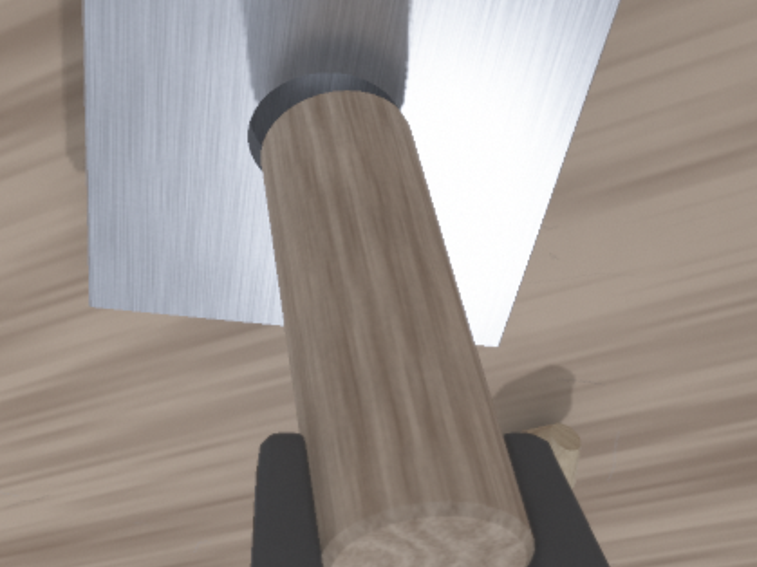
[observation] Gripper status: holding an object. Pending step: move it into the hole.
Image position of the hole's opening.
[325, 137]
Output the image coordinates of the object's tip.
[335, 147]
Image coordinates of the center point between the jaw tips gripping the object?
[398, 449]
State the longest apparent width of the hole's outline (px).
157
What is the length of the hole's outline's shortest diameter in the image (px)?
123
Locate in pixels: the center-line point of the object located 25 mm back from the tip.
[363, 277]
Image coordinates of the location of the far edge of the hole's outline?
[325, 196]
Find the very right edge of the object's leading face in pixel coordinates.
[404, 140]
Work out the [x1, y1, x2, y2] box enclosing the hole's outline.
[247, 72, 404, 196]
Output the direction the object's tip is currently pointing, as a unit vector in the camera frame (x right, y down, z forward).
[0.00, -0.70, 0.71]
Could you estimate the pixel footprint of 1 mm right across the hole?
7.1
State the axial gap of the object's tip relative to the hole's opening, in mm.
6.0
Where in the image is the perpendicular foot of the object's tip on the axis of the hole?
[325, 163]
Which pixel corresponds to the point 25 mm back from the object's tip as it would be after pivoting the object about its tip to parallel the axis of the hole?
[336, 274]
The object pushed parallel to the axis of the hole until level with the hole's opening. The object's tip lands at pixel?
[335, 121]
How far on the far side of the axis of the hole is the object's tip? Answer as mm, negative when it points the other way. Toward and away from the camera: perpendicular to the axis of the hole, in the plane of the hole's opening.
-2.8
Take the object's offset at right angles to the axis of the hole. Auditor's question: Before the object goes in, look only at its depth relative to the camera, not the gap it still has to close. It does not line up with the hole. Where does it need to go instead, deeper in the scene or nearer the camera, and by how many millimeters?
Deeper in the scene, 2.8 mm
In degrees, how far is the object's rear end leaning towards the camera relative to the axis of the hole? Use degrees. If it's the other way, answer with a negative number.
-2
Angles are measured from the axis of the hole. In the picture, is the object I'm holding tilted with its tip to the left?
Yes
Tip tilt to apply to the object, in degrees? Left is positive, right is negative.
-7°
